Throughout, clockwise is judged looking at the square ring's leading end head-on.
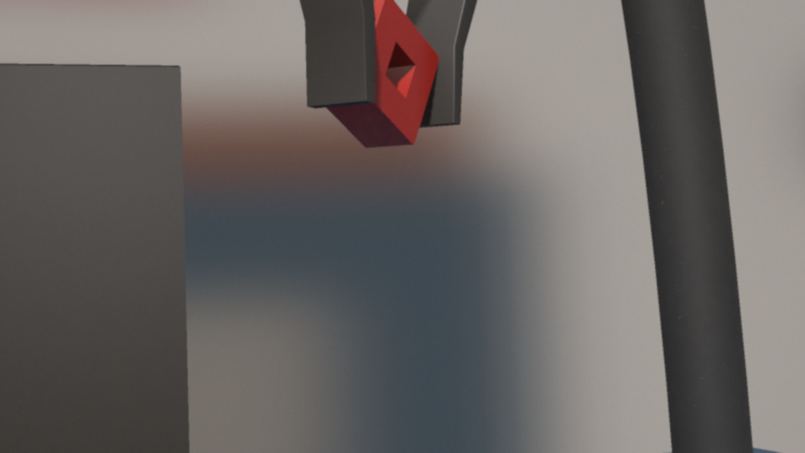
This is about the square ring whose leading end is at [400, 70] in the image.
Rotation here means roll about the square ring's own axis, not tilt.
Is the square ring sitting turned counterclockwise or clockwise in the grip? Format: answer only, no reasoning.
clockwise
